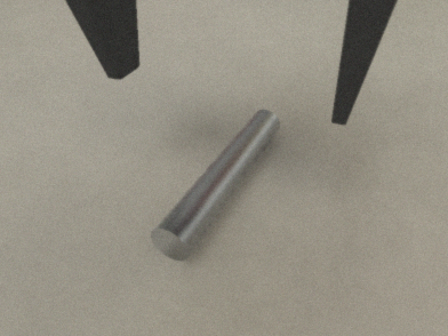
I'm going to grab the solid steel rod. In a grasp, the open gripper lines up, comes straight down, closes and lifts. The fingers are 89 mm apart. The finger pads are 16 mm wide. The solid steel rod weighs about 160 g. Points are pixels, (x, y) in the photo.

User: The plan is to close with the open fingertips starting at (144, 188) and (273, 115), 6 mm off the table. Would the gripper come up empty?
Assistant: Yes
